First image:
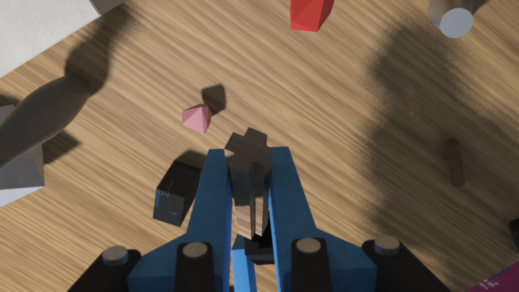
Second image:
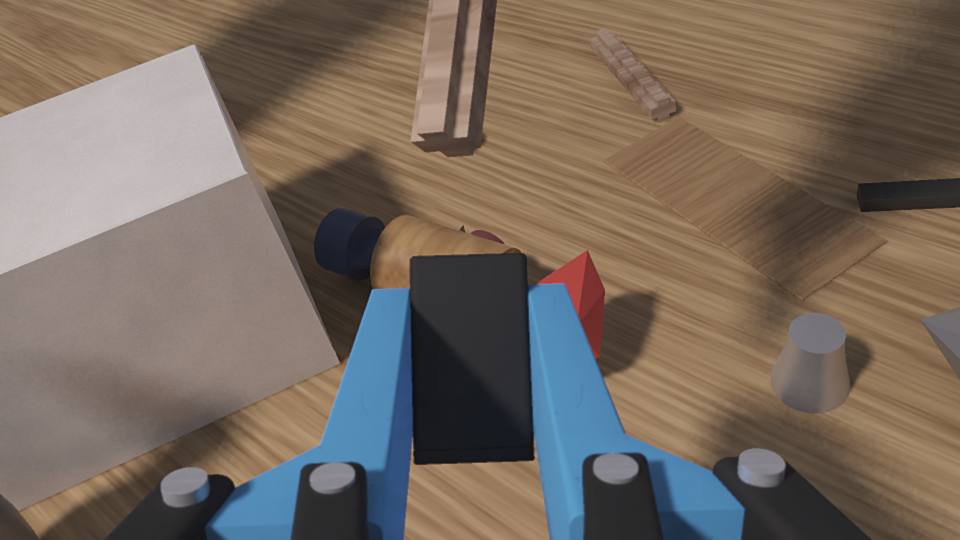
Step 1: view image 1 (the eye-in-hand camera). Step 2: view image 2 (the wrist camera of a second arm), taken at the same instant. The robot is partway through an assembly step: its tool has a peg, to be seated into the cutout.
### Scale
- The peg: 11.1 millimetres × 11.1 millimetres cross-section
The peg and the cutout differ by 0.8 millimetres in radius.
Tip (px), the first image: [251, 223]
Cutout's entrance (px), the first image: [265, 232]
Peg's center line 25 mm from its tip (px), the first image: [250, 202]
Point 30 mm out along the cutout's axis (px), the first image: [256, 217]
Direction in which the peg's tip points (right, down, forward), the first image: [-0.01, 0.44, 0.90]
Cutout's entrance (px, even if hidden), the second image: [468, 262]
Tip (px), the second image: [445, 144]
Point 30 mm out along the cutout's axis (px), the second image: [463, 93]
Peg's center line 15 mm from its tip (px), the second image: [455, 65]
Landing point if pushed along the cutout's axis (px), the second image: [448, 263]
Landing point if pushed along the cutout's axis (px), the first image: [258, 233]
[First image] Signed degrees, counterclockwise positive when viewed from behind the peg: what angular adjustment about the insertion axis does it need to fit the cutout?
+27
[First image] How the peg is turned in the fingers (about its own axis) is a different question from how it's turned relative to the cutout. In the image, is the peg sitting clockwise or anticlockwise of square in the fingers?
clockwise
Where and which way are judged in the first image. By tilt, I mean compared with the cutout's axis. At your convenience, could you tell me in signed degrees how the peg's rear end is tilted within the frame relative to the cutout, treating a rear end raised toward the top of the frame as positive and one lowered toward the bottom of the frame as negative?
+5°
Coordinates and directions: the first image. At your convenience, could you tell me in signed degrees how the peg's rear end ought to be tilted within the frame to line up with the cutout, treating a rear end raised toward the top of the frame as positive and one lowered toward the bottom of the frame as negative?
-5°
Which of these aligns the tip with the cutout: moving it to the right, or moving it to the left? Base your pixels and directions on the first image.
Right
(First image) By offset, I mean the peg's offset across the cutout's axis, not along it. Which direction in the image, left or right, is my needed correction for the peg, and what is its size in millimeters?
Right, 3.3 mm
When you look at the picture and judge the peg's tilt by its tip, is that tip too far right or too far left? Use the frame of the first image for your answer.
The tip is too far left.
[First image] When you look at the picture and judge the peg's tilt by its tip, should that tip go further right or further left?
The tip should go further right.
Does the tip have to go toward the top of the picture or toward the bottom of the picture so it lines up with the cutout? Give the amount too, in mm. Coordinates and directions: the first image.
0.4 mm up
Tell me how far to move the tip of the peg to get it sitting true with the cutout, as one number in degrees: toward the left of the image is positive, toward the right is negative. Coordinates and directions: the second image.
-8°
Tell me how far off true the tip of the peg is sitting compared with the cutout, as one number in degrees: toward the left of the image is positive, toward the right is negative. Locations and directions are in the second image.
8°
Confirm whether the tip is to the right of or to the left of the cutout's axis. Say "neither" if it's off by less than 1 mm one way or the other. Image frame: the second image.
Left
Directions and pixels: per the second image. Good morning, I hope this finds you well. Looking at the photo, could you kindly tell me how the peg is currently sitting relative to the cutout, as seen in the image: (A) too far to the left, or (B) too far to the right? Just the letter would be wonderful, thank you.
A
